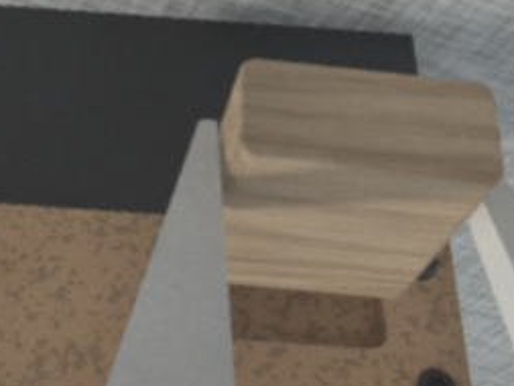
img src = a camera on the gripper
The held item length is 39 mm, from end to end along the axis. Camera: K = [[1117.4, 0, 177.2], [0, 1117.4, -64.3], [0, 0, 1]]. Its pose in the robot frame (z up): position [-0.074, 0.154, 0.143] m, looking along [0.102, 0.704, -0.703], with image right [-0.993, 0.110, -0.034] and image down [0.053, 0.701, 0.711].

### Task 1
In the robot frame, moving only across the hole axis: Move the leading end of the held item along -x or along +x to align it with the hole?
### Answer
+x

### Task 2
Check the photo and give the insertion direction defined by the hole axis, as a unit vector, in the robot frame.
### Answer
[0.18, 0.98, 0.00]

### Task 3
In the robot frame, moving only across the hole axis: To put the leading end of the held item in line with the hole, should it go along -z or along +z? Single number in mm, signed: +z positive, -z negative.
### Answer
1.2

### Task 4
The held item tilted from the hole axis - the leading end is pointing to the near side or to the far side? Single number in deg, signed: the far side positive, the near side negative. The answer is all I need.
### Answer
7

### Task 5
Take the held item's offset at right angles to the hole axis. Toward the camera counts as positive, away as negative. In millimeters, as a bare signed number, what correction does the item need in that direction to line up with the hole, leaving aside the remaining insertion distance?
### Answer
1.3

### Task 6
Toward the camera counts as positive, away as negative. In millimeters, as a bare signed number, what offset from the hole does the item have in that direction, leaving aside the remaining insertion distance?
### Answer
-1.3

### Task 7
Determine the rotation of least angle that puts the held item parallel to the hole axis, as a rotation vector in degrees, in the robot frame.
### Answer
[8, -1, 3]

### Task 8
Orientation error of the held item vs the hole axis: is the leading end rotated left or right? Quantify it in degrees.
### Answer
6° left

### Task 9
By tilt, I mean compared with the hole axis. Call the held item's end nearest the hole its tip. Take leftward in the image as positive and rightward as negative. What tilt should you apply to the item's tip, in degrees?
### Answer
-6°

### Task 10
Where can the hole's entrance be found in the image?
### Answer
(281, 298)

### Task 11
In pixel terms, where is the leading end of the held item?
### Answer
(298, 245)

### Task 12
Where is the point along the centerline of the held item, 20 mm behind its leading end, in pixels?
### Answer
(331, 187)

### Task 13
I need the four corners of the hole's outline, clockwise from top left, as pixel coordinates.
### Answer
(178, 249), (380, 263), (389, 349), (175, 336)

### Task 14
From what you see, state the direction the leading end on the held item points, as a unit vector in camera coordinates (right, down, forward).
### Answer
[-0.12, 0.59, 0.80]

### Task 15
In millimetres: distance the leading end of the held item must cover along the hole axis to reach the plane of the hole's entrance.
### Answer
13.6 mm

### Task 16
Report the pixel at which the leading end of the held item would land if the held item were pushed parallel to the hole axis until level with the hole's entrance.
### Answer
(285, 291)

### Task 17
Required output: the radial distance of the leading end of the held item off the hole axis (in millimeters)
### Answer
1.4
